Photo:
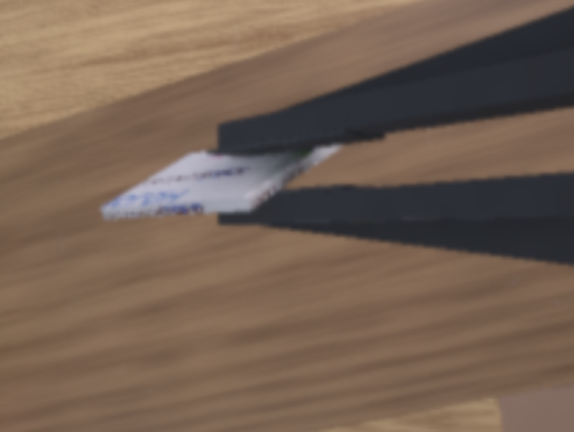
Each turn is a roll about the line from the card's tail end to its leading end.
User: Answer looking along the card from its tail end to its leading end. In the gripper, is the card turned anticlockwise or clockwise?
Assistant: Anticlockwise
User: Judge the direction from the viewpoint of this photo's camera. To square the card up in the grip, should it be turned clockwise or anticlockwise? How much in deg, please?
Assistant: 27° clockwise
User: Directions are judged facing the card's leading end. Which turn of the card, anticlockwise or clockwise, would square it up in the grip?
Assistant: Anticlockwise
